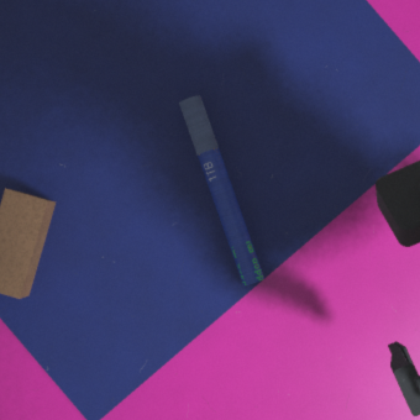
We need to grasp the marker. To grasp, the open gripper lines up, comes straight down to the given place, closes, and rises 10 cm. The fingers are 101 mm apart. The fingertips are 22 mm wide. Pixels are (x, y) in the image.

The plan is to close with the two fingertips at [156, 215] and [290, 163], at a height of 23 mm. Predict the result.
The fingers miss it, and close on air.
